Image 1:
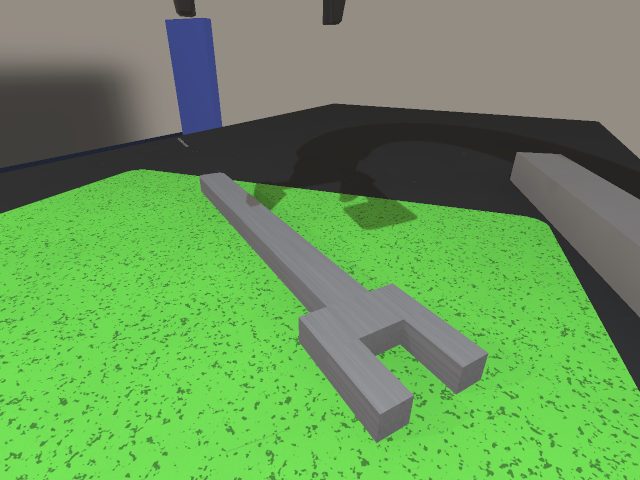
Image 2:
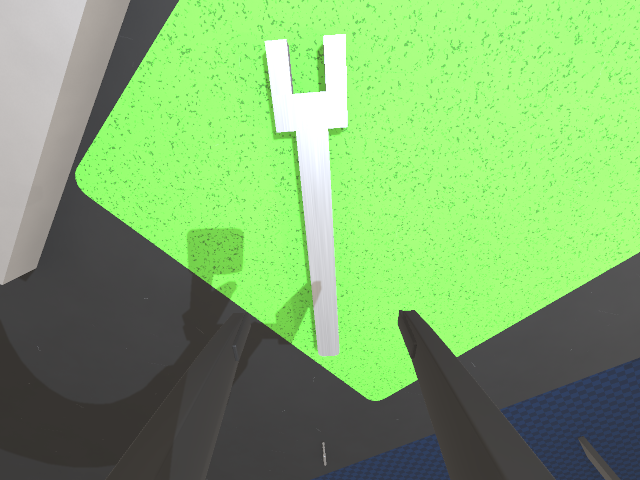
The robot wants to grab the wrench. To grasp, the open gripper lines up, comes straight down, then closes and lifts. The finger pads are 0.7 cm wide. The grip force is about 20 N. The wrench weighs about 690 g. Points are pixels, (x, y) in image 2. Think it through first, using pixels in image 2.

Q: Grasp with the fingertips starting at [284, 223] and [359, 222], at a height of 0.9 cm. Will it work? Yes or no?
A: Way in: clear.
The fingers overlap it by 0.4 cm from their tips.
Width at the pads: 2.2 cm
Once gripped, the pads press on it head-on.
Weight: about 690 g
Center of mass: [319, 222], 0.0 cm horizontally from the middle of where it's gripped
The pads can hold that.
Answer: Yes
